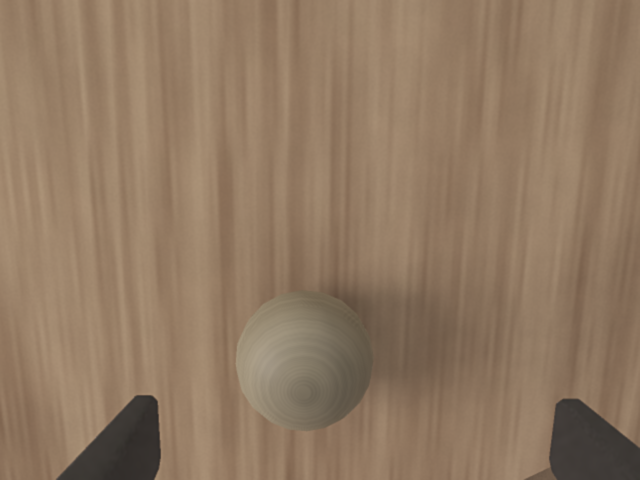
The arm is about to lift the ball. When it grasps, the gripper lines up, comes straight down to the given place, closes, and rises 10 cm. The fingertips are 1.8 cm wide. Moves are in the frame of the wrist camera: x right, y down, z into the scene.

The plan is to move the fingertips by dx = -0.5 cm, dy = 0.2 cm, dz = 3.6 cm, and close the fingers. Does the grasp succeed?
Yes

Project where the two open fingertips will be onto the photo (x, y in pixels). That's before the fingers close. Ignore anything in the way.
(177, 391) and (480, 394)
